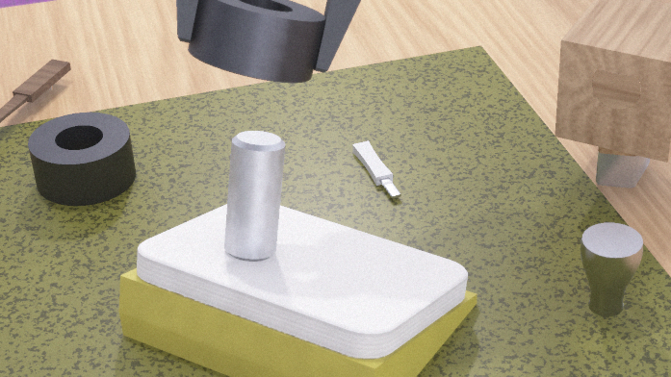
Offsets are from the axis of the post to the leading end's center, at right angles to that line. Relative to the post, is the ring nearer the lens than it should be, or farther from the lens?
Nearer
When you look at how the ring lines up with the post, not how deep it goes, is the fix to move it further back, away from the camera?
Yes
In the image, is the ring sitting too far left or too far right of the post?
Left
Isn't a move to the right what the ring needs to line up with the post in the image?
Yes
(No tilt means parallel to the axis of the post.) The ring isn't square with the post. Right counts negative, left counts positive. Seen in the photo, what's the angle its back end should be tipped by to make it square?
8°
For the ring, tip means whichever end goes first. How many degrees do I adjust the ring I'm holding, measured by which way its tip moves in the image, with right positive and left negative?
8°
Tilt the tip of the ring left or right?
Right
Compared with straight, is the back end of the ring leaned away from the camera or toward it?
Away from the camera
